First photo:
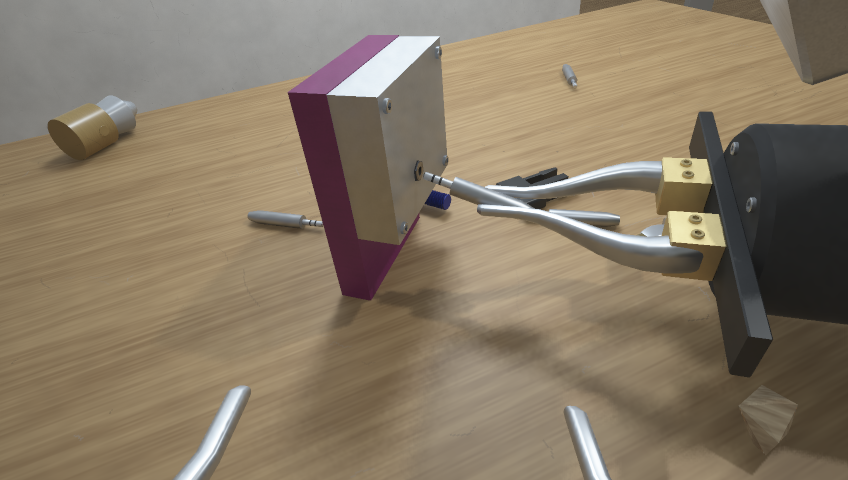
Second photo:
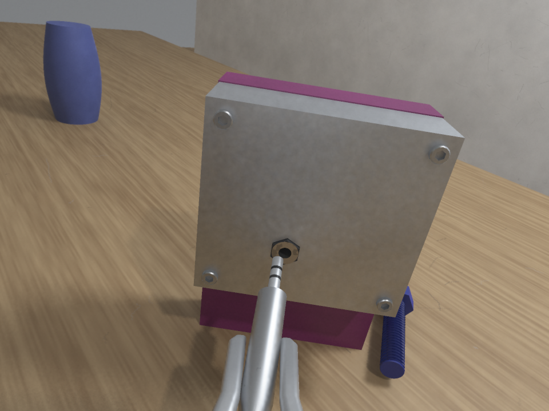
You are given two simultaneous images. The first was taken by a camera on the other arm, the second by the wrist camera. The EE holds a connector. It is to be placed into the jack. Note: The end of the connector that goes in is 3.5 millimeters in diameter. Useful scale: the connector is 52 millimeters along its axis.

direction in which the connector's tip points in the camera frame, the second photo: [0.13, -0.68, 0.73]
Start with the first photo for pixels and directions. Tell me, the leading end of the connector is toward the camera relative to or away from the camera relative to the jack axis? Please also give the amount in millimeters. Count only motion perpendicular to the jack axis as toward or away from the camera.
toward, 1 mm
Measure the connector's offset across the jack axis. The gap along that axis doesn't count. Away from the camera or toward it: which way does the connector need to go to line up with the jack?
away
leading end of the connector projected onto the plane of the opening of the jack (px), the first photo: x=418, y=174
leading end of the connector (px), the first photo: x=423, y=175
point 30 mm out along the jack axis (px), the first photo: x=484, y=177
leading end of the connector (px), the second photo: x=278, y=258
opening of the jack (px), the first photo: x=419, y=170
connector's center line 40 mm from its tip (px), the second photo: x=258, y=383
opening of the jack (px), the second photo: x=284, y=253
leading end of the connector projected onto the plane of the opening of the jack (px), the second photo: x=278, y=253
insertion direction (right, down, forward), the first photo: [-0.94, -0.14, 0.32]
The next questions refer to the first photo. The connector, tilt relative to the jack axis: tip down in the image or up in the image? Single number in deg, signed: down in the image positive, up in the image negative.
-14
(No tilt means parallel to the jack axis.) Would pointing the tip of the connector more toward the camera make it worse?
Yes
